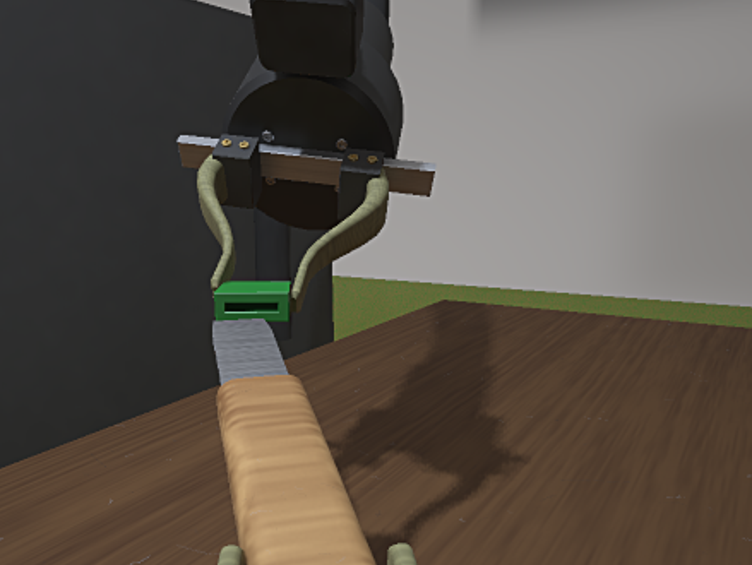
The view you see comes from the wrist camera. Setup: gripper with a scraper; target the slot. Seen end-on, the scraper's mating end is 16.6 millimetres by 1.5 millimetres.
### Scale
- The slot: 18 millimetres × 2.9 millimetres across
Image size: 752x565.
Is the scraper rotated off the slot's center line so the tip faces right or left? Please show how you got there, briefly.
Tip at [238, 320]
50 mm back along its center line: [266, 421]
If it were straight, that would be at [213, 368]
The difference has a component of 49.8 px right
At about 4.67 px/mm, that's 49.8 / 4.67 = 10.7 mm
Its rear end leans asin(10.7 / 50) = 12° that way, so its tip points left
Answer: Left
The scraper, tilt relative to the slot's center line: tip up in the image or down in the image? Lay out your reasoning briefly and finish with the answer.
Tip at [238, 320]
50 mm back along its center line: [266, 421]
If it were straight, that would be at [213, 368]
The difference has a component of 57.2 px down in the image
At about 4.42 px/mm, that's 57.2 / 4.42 = 12.9 mm
Its rear end leans asin(12.9 / 50) = 15° that way, so its tip points up in the image
Answer: Up
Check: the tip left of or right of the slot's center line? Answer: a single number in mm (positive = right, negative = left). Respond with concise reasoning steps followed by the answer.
Tip at [238, 320], slot at [251, 307]
Gap along the axis ≈ 28.4 mm
Pushed straight in, it lands at [247, 304]
Its miss has a component of 4.5 px left
Scale that way ≈ 2.95 px/mm
Offset = 4.5 / 2.95 = 1.5 mm
Answer: -1.5
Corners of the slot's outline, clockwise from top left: [225, 303], [278, 303], [278, 311], [225, 311]
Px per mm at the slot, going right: 2.9
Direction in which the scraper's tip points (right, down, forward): [-0.22, -0.53, 0.82]
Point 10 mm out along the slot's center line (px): [249, 313]
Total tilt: 20°
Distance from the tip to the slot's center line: 1.9 mm
